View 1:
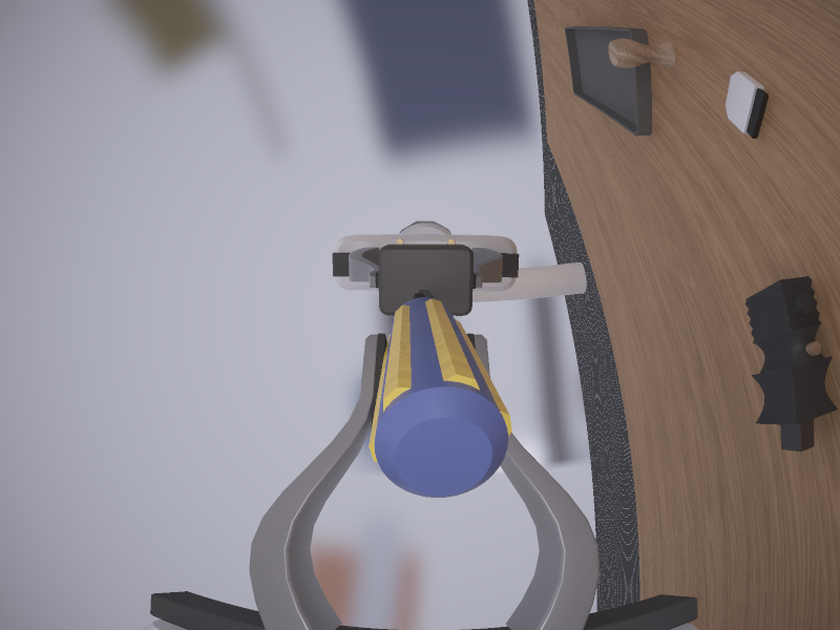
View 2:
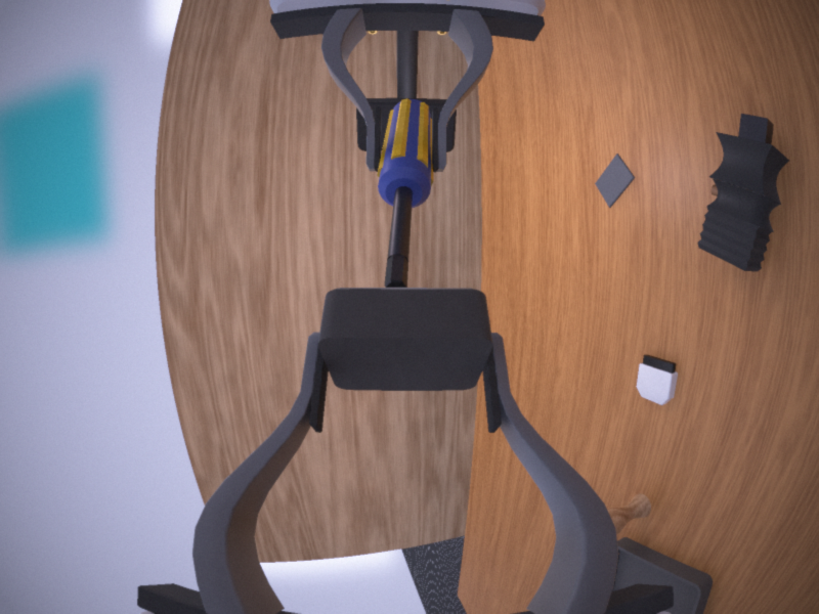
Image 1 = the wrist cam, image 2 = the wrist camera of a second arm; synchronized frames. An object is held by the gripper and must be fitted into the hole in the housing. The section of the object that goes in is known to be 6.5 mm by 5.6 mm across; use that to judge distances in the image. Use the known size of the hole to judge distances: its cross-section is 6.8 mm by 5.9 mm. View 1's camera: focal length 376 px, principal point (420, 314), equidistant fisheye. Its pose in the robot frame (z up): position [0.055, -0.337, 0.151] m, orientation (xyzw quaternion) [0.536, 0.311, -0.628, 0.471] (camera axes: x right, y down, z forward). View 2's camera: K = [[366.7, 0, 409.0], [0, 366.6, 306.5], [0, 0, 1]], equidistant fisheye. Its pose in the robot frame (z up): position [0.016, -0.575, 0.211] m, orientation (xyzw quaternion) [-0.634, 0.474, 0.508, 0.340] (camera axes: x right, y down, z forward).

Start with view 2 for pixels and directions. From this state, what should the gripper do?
Swing the object's tail end 3° left, pivoting on its tip. Roll it 5° clockwise, as seen from its tail end. Move the object 2.3 mm right. Then push it straight in.
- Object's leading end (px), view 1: (419, 299)
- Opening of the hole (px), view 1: (424, 297)
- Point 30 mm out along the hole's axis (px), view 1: (424, 312)
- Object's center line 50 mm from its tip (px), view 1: (424, 331)
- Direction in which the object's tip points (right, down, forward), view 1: [-0.03, -0.23, 0.97]
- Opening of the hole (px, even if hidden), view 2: (403, 303)
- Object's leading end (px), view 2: (395, 287)
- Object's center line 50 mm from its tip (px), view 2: (404, 183)
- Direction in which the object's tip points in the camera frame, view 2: [-0.04, 0.81, -0.58]
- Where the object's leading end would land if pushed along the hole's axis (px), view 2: (395, 303)
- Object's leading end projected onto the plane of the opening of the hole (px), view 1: (419, 297)

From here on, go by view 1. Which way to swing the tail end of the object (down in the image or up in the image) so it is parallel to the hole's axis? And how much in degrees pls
0°
